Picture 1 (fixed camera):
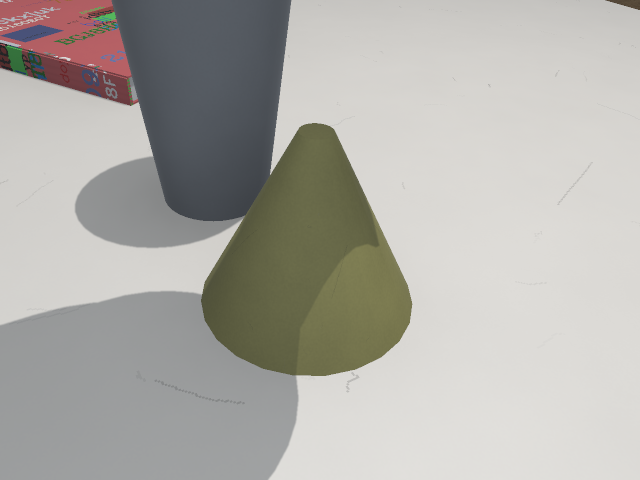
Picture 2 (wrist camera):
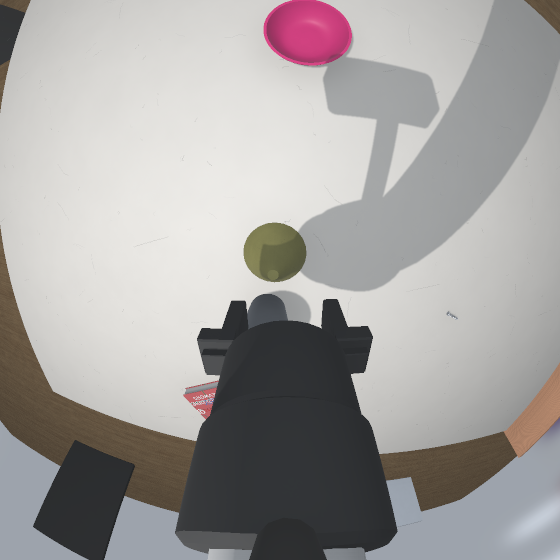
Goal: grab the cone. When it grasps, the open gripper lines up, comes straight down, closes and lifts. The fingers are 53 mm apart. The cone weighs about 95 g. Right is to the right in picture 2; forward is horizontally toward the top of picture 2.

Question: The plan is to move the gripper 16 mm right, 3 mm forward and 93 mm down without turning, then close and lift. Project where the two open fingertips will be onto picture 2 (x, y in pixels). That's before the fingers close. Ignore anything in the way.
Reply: [273, 263] and [324, 262]

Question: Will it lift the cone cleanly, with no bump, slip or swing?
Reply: No
